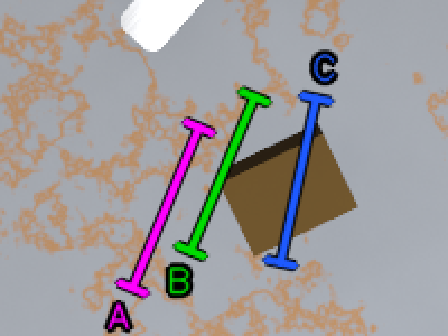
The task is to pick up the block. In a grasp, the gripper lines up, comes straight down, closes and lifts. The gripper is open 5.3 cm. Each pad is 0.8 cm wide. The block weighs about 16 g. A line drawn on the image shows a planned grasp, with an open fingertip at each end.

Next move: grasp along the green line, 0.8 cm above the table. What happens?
It slips out as the fingers close.
